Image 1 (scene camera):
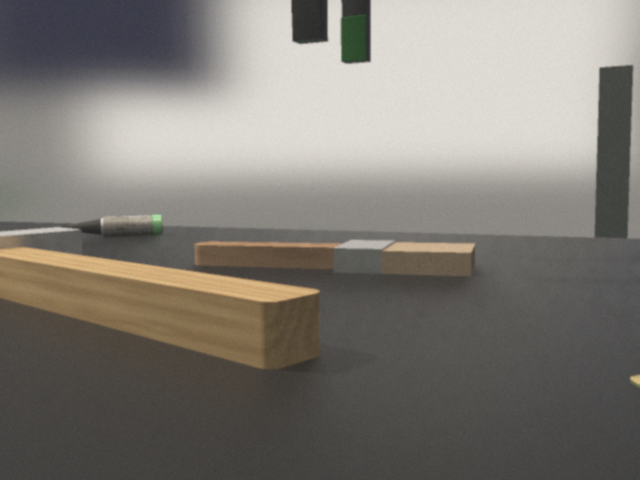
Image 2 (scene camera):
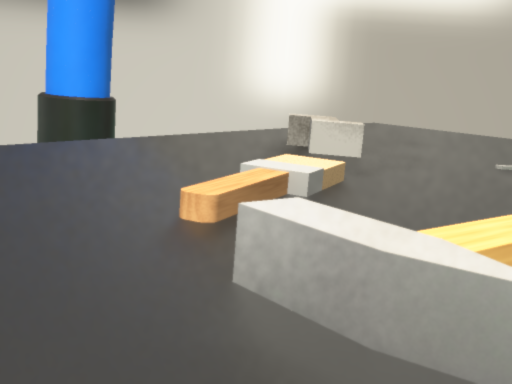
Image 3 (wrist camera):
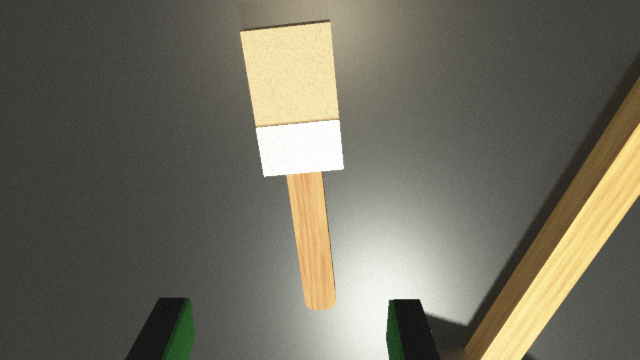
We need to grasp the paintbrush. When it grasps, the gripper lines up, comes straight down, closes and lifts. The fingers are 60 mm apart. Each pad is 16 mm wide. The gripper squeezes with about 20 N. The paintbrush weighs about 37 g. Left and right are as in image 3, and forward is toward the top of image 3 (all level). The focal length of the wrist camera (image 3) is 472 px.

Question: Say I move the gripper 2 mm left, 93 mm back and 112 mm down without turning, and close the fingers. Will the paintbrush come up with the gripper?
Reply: No.

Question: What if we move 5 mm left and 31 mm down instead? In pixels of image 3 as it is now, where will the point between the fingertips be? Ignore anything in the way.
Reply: (282, 261)

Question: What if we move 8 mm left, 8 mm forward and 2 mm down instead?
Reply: (263, 291)

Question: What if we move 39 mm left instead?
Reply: (163, 317)

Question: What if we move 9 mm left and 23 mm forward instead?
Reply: (257, 256)

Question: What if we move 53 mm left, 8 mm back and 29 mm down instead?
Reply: (153, 280)

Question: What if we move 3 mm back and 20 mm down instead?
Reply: (293, 284)

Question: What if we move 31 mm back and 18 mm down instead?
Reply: (295, 351)

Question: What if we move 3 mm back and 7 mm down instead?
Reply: (291, 311)
